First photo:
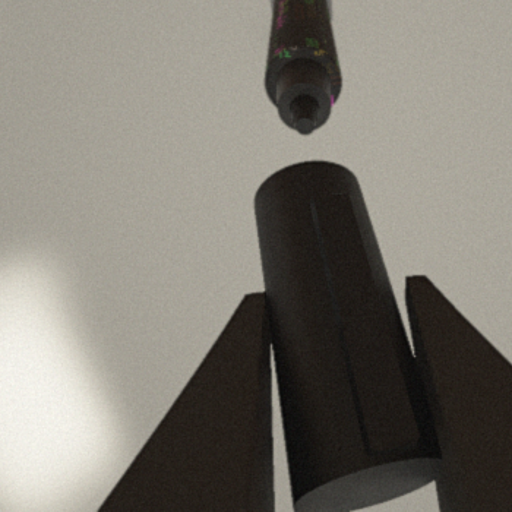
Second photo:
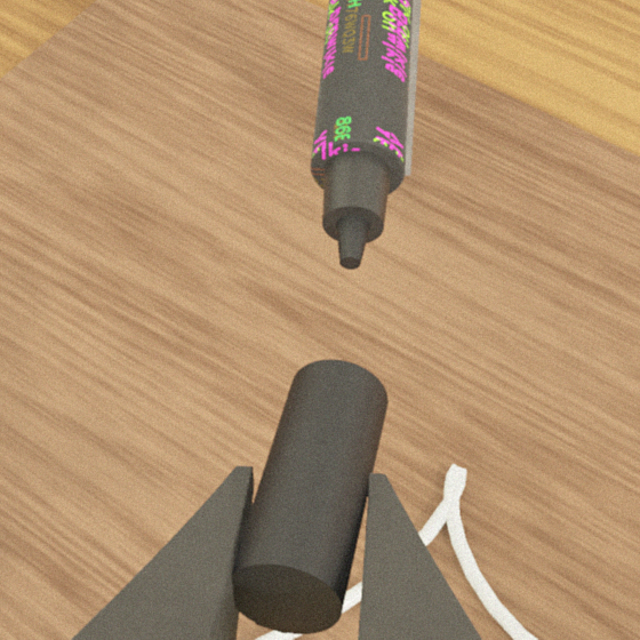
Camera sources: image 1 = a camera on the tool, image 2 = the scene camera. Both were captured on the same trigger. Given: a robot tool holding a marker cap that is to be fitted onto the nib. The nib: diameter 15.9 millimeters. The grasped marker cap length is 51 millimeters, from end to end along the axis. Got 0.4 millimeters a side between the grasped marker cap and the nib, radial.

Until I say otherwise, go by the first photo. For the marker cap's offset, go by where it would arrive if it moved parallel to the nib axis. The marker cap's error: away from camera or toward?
Toward the camera.

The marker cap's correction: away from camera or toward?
Away from the camera.

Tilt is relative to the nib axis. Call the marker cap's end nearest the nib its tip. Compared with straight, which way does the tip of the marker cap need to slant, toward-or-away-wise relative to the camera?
Away from the camera

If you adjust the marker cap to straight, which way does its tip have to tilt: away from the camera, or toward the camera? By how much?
Away from the camera, 14 degrees

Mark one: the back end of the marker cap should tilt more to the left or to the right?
left
